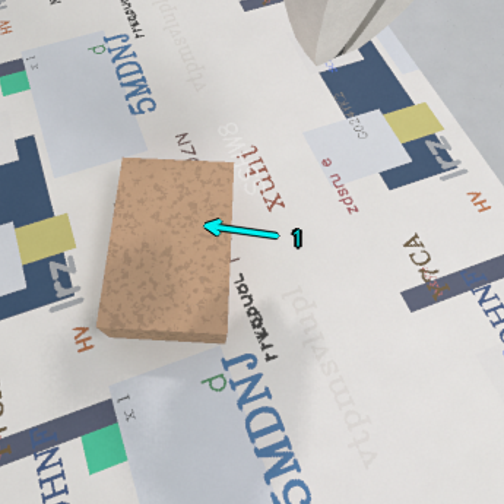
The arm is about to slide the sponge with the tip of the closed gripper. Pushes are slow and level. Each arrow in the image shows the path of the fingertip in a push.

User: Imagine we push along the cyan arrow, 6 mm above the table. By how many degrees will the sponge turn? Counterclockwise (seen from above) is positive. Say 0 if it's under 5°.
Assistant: 26

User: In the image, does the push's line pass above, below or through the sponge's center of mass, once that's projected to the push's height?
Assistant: Above it

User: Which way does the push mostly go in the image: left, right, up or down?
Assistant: left

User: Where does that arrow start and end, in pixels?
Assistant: From (276, 235) to (206, 225)
